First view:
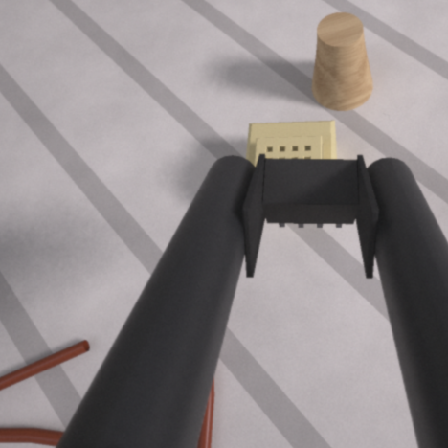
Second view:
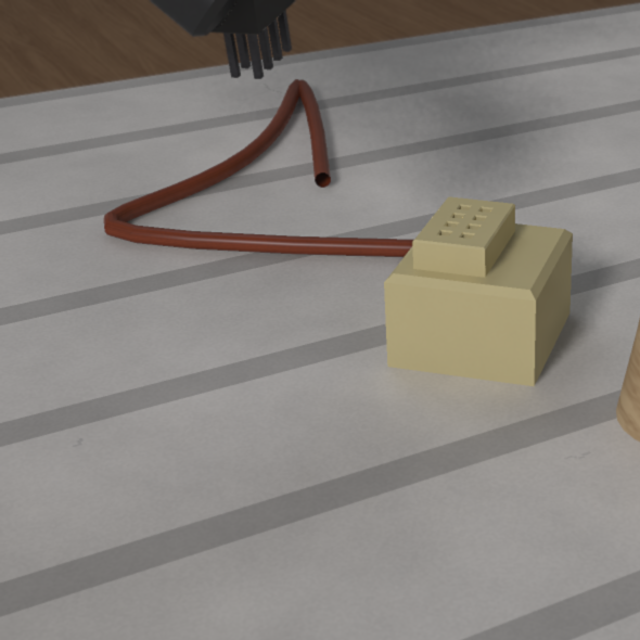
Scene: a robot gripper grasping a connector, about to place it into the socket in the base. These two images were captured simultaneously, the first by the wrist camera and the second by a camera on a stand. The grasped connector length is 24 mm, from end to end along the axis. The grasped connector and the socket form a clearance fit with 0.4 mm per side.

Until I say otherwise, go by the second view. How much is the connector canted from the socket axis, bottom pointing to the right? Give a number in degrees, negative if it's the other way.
4
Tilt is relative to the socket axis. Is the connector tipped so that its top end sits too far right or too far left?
left
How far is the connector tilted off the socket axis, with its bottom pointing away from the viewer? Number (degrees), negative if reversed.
4
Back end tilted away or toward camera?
toward
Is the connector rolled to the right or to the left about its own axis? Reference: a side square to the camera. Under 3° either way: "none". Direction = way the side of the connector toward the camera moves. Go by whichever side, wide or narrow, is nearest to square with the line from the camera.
left
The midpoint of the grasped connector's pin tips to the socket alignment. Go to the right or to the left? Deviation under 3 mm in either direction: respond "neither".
right
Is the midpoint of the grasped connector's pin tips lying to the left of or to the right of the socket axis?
left
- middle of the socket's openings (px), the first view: (287, 154)
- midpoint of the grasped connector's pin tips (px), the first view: (310, 216)
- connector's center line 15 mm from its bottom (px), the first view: (310, 195)
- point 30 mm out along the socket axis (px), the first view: (275, 109)
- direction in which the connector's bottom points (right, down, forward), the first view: [-0.03, 0.43, 0.90]
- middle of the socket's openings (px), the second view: (465, 221)
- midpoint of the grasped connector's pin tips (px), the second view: (262, 63)
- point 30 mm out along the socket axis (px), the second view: (464, 90)
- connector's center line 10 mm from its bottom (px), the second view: (254, 16)
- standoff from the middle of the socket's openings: 36 mm
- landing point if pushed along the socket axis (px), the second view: (276, 223)
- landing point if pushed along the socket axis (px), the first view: (319, 253)
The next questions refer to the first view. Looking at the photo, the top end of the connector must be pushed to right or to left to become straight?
left
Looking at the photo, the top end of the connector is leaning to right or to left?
right
